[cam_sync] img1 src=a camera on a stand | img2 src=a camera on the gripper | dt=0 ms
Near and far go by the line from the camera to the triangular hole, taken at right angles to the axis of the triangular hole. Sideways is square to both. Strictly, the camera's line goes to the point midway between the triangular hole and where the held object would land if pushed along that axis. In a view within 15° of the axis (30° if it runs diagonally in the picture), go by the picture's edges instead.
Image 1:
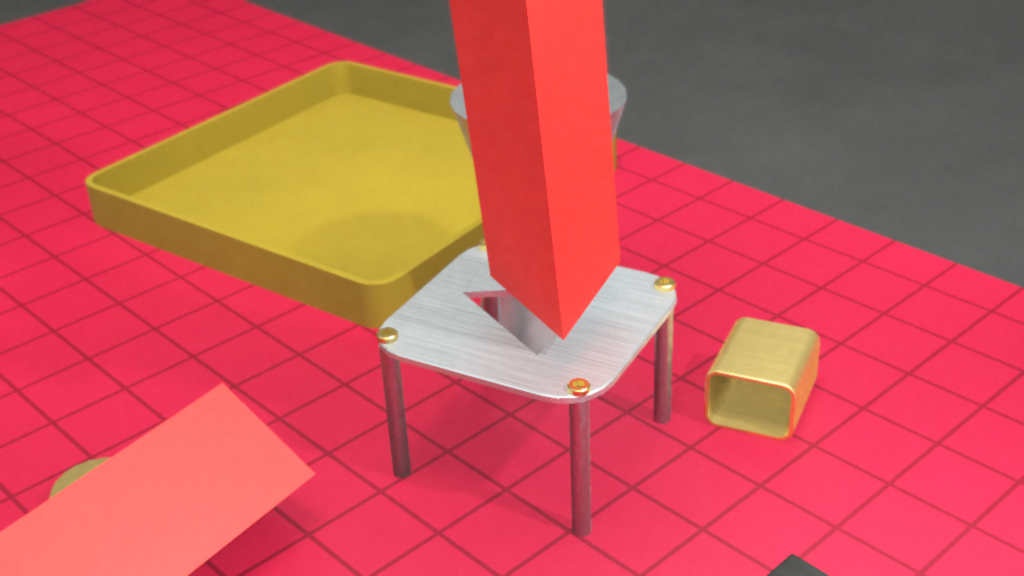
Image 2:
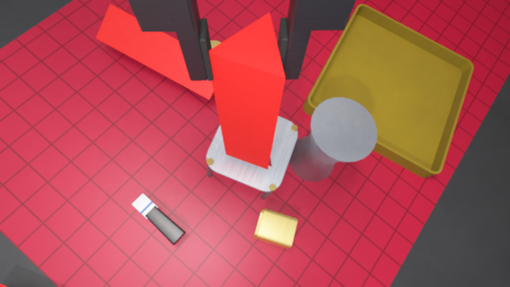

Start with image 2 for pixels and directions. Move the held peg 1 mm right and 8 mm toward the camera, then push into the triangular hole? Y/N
No. That move goes the wrong way. Tilt the held peg's tail end 8° right, pivoting on its tip. Move the held peg 1 mm right and 8 mm away from the camera. Then slide it straight in.
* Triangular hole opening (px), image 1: [533, 309]
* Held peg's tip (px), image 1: [557, 291]
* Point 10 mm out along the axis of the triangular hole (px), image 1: [532, 277]
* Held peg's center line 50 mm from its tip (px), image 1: [539, 124]
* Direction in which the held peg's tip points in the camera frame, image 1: [0.11, 0.79, 0.60]
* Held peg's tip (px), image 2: [251, 150]
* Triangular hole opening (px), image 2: [254, 145]
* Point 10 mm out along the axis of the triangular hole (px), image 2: [256, 141]
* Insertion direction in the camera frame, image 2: [-0.14, 0.33, 0.94]
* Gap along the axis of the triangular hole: 8 mm
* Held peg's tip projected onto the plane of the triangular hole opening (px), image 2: [249, 153]
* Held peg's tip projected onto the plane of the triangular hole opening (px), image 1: [558, 318]
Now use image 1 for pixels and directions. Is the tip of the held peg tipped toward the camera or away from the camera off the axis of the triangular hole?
Away
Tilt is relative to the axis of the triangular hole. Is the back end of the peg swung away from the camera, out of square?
No
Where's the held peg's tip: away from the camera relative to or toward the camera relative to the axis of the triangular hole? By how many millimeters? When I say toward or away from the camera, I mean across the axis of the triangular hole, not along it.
Toward, 5 mm
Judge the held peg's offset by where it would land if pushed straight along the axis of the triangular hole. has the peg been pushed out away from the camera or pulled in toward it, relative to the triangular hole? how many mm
pulled in toward the camera, 5 mm
